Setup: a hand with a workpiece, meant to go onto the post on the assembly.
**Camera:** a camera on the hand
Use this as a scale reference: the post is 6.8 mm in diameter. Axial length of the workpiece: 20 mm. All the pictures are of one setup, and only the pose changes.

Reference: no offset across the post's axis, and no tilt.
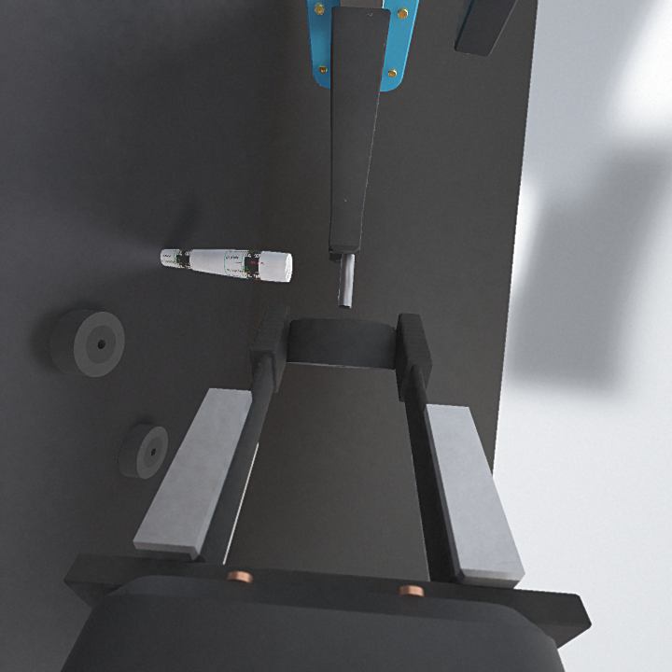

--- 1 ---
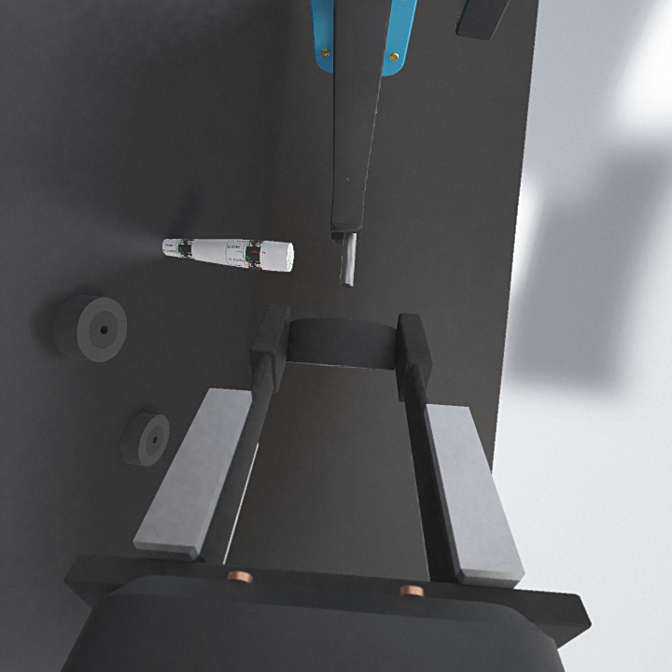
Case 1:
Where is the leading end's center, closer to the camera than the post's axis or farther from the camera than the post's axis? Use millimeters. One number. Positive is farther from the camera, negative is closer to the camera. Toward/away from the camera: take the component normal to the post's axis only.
-0.5
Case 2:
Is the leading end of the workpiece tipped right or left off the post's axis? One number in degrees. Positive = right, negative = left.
+0.3
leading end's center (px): (343, 326)
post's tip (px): (346, 286)
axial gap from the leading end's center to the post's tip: 20.4 mm

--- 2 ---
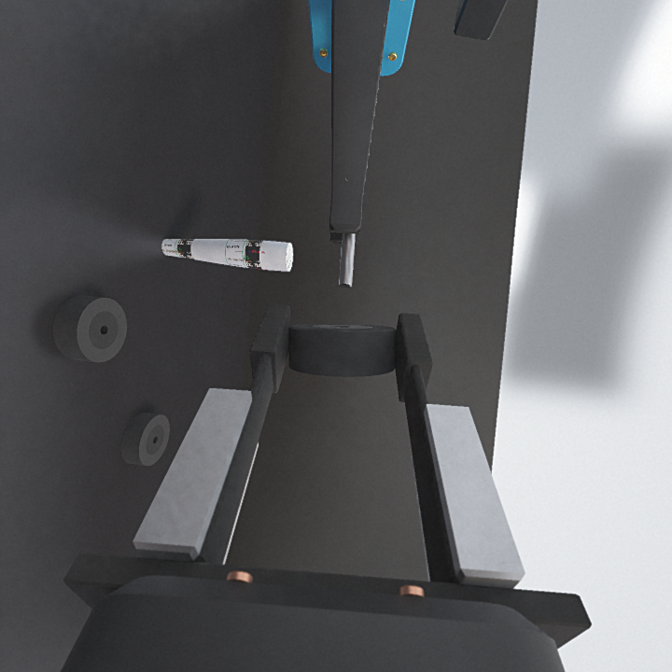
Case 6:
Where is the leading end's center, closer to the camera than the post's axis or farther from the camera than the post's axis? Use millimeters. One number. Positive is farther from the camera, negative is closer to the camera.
-1.4
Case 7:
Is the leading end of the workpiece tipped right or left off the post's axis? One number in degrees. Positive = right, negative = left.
-2.8
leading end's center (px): (342, 326)
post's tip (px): (345, 286)
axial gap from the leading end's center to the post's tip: 20.5 mm
